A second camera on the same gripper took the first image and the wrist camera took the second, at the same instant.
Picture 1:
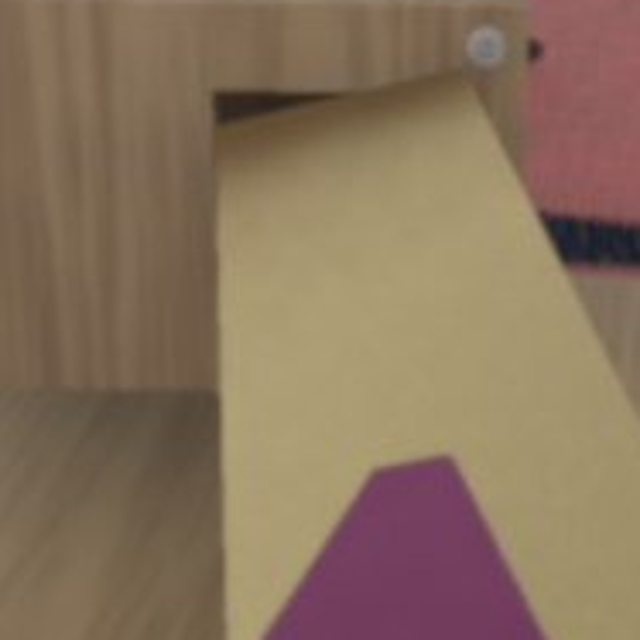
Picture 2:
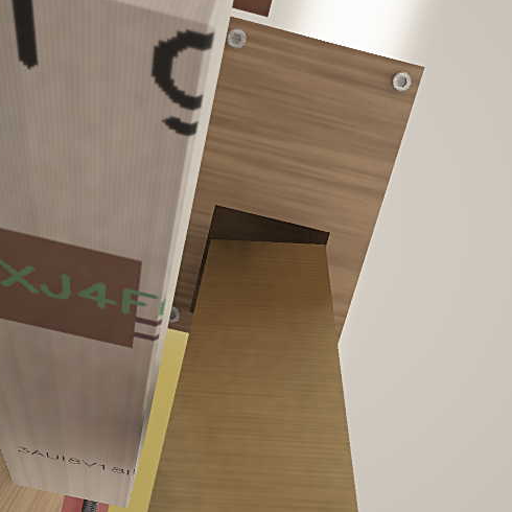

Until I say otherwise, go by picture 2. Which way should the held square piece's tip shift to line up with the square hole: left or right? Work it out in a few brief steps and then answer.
Tip at (265, 290), square hole at (258, 272)
Gap along the axis ≈ 4.6 mm
Pushed straight in, it lands at (265, 284)
Its miss has a component of 6.6 px right
Scale that way ≈ 3.22 px/mm
Offset = 6.6 / 3.22 = 2.0 mm
=> Left
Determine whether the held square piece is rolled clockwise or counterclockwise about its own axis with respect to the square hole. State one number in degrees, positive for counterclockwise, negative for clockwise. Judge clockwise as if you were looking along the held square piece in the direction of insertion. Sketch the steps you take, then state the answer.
Across its tip, its midline runs from (213, 287) to (318, 292)
Matched to the square hole, that would run from (214, 278) to (316, 302)
So it's rolled about 12° counterclockwise
=> +12
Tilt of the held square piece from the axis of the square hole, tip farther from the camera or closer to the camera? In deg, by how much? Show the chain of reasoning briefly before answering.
If it were straight, the held square piece would be seen about 21° from end-on
It's seen about 30° from end-on
Its back end leans 30 - 21 = 9° farther from the camera, so its tip points closer to the camera
=> 9° closer
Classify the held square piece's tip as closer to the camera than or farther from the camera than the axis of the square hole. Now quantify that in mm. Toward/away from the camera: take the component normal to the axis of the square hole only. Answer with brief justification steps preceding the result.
Picture 2: tip at (265, 290), square hole at (258, 272)
Picture 1: tip at (365, 205), square hole at (343, 211)
Let g be the gap along the axis, d the offset away from picture 2's camera, and s the offset to the right in picture 2
s ≈ 2.0 mm
In picture 2 it looks 5.3 mm out along the axis: 0.34 g + 0.94 d - 0.01 s = 5.3
In picture 1 it looks -1.4 mm out along the axis: 0.42 g - 0.4 d - 0.82 s = -1.4
Solving: g = 4.4 mm, d = 4.1 mm
=> 4.1 mm farther
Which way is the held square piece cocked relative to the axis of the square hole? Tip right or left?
Right
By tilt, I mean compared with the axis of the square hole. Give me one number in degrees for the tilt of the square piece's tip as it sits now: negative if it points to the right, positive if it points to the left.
-3°
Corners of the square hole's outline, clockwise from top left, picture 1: (212, 90), (473, 94), (468, 328), (219, 324)
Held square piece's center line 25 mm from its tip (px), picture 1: (386, 290)
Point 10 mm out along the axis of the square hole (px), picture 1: (338, 242)
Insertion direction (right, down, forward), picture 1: [-0.01, -0.27, 0.96]
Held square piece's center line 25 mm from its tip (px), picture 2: (263, 336)
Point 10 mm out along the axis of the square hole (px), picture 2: (258, 284)
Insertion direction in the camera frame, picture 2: [0.00, -0.27, 0.96]
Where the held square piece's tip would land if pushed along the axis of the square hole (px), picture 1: (367, 191)
